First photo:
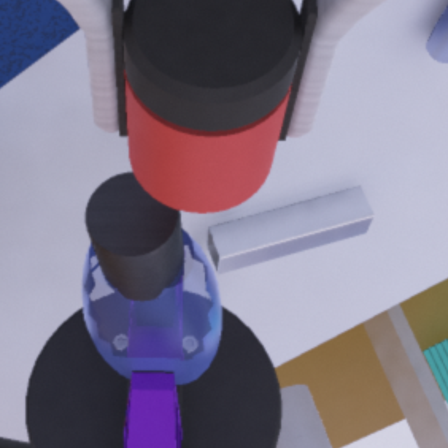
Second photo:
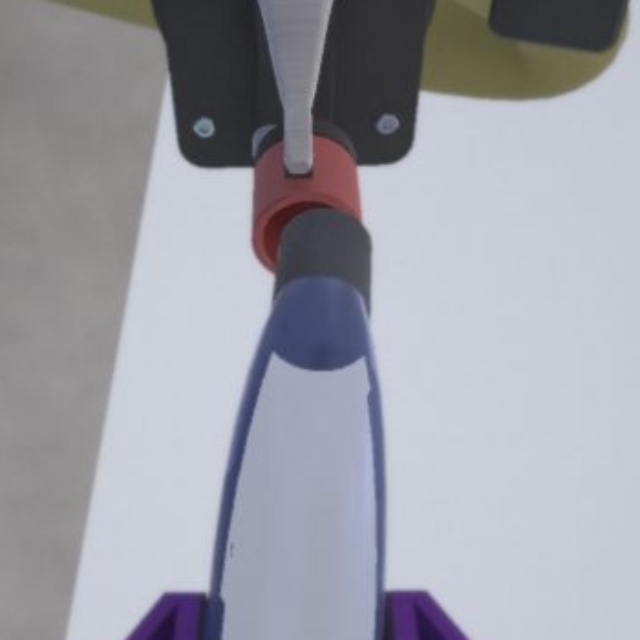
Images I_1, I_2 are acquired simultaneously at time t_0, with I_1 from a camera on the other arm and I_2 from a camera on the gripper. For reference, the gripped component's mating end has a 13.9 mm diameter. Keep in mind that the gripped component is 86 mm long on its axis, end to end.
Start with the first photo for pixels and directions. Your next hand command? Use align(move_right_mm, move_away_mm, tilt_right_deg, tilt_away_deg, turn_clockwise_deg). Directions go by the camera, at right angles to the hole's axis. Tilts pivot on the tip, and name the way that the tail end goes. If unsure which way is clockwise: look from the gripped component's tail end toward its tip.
align(9.2, 2.4, -4, -5, 0)
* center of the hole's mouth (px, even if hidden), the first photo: (200, 151)
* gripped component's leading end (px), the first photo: (132, 213)
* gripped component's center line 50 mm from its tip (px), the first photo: (154, 316)
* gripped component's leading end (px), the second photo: (325, 243)
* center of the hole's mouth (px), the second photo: (307, 241)
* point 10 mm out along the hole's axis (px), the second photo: (308, 280)
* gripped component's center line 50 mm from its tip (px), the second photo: (302, 538)
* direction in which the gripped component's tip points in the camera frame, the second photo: [0.09, -0.78, 0.62]
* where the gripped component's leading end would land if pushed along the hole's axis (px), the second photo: (323, 194)
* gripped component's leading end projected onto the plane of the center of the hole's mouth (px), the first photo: (130, 165)
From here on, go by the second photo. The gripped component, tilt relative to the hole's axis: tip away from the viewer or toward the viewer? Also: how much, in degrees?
toward, 4 degrees
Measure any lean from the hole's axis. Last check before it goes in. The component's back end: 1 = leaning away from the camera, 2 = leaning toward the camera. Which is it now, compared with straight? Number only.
1
